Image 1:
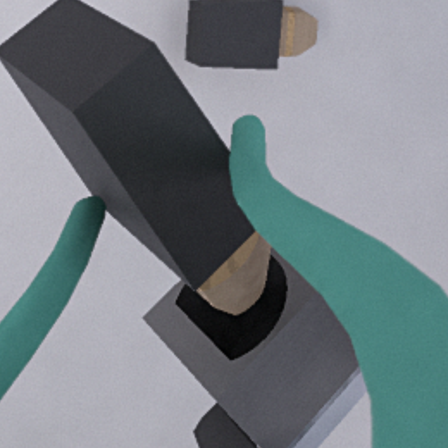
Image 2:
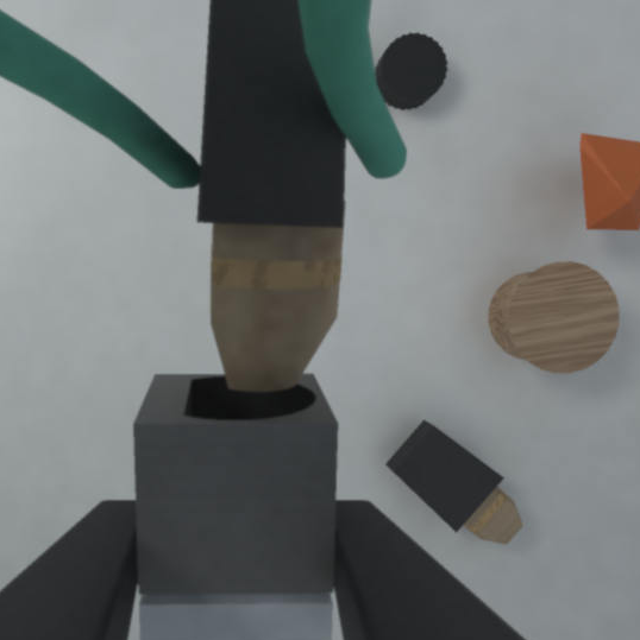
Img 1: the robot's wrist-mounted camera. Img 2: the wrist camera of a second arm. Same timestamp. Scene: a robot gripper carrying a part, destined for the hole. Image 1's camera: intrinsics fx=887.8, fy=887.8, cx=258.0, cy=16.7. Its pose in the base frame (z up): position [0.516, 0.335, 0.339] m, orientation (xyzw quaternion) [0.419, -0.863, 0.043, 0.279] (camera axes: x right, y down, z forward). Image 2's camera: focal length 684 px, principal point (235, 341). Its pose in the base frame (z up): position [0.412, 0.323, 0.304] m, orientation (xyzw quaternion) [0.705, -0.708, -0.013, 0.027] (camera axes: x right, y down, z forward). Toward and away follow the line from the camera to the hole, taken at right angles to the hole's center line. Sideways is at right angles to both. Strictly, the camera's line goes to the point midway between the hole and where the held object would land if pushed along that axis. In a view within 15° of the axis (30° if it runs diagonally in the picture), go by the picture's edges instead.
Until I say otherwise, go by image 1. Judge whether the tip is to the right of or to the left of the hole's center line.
Right
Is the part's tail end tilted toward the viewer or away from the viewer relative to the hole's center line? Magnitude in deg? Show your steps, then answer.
If it were straight, the part would be seen about 43° from end-on
It's seen about 42° from end-on
Its tail end leans 43 - 42 = 1° toward the viewer, so its tip points away from the viewer
=> Toward, 1 degree
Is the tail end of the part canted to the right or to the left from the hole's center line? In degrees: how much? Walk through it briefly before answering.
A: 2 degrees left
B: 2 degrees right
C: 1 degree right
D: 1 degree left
Tip at (233, 284)
50 mm back along its center line: (117, 116)
If it were straight, that would be at (104, 121)
The difference has a component of 12.8 px to the right
At about 6.1 px/mm, that's 12.8 / 6.1 = 2.1 mm
Its tail end leans asin(2.1 / 50) = 2° that way, so its tip points to the left
=> B
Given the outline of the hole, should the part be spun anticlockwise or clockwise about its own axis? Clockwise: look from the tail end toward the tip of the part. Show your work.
Across its tip, its midline runs from (213, 305) to (252, 265)
Matched to the hole, that would run from (212, 304) to (252, 265)
So it's rolled about 2° anticlockwise
=> Clockwise
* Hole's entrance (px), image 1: (228, 302)
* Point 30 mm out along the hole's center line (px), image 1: (156, 213)
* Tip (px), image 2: (253, 378)
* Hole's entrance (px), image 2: (234, 395)
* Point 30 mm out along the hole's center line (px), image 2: (234, 203)
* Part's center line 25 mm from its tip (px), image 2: (260, 218)
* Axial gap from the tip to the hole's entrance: 2.9 mm
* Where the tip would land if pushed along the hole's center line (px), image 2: (253, 395)
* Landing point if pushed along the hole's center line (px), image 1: (239, 292)
